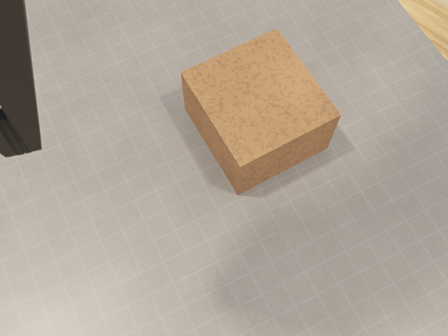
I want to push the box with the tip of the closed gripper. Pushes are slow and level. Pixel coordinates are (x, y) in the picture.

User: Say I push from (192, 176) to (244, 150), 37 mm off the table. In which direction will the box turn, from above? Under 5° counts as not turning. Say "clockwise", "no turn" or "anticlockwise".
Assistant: anticlockwise

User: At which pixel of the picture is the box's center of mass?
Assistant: (257, 111)

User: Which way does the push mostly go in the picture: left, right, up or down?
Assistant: right
